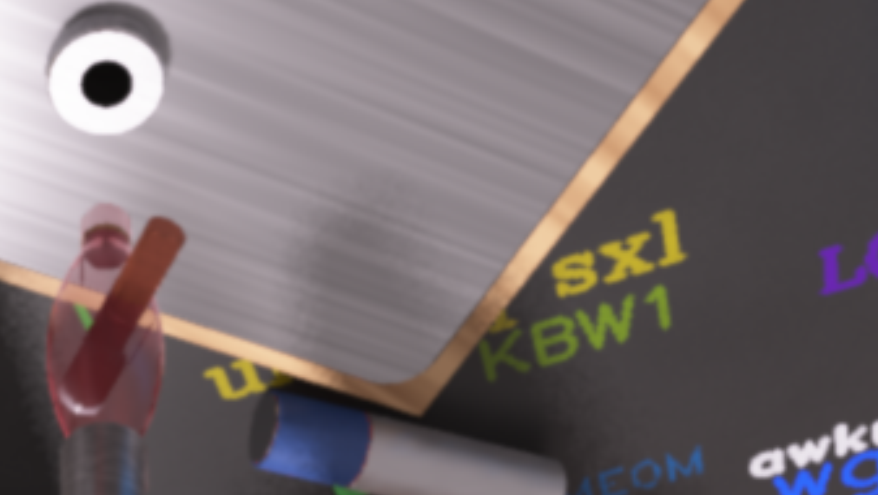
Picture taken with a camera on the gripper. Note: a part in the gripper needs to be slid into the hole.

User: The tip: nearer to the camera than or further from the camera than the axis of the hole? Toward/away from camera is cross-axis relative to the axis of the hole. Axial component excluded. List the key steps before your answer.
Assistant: Tip at (106, 223), hole at (106, 84)
Gap along the axis ≈ 20.4 mm
Pushed straight in, it lands at (97, 101)
Its miss has a component of 16.0 px further from the camera
Scale that way ≈ 8.79 px/mm
Offset = 16.0 / 8.79 = 1.8 mm
Answer: further
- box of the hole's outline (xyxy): [80, 61, 132, 107]
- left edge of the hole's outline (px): (81, 86)
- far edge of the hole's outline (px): (108, 107)
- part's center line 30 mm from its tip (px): (104, 440)
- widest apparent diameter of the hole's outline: 51 px
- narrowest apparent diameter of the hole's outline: 46 px
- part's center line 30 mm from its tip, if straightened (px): (122, 443)
